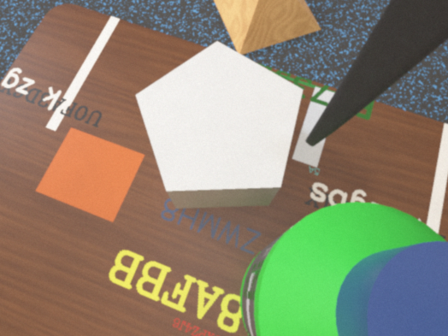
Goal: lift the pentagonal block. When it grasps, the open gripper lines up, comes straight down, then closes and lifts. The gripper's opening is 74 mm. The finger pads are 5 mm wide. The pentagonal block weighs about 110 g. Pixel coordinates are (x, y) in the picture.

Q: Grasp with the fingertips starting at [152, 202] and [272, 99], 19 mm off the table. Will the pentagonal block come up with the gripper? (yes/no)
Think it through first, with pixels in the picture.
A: Way in: a finger hits the pentagonal block at [277, 75].
Answer: no
